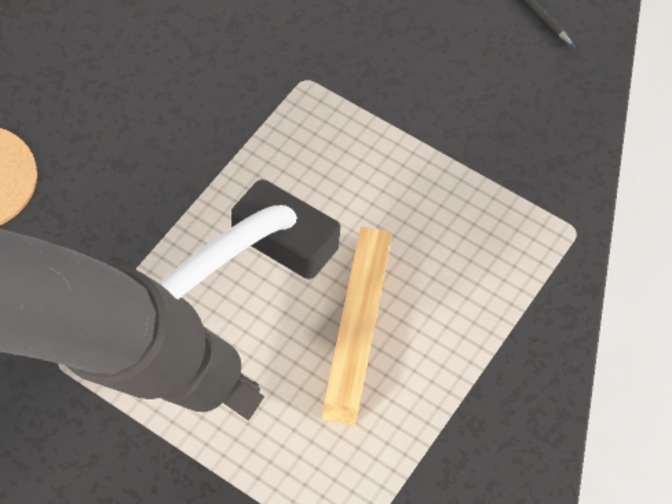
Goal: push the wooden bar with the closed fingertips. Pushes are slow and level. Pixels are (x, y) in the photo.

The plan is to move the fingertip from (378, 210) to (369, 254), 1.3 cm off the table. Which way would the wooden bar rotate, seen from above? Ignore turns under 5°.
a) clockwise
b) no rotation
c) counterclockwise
b
